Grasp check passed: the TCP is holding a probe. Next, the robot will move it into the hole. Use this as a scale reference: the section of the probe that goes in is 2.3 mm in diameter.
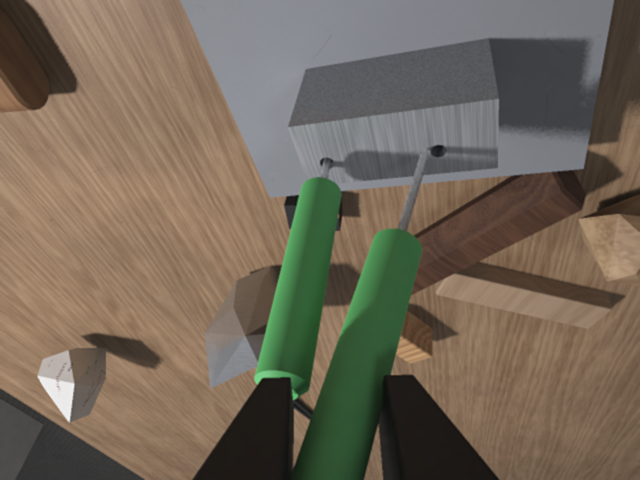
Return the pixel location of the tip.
(426, 149)
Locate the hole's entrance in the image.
(438, 151)
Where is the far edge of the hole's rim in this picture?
(438, 157)
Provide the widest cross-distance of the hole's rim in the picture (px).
16
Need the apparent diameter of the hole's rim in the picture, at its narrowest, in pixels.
12
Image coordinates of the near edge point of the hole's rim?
(438, 144)
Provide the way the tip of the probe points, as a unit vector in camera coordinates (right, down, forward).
[0.32, -0.72, 0.62]
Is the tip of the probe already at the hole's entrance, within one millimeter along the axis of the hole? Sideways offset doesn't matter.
yes
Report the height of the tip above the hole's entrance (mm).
0
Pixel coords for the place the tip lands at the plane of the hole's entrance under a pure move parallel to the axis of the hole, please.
(426, 148)
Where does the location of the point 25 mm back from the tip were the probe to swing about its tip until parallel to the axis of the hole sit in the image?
(426, 215)
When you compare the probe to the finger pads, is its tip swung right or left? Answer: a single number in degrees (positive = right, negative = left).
20
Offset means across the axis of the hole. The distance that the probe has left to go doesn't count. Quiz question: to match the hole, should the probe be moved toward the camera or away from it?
Away from it
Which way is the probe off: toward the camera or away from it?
Toward the camera, 1 mm.
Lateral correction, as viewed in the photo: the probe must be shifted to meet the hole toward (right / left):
Right
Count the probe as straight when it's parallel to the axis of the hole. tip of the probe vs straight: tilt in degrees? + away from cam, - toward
+2°
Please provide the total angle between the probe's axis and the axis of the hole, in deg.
10
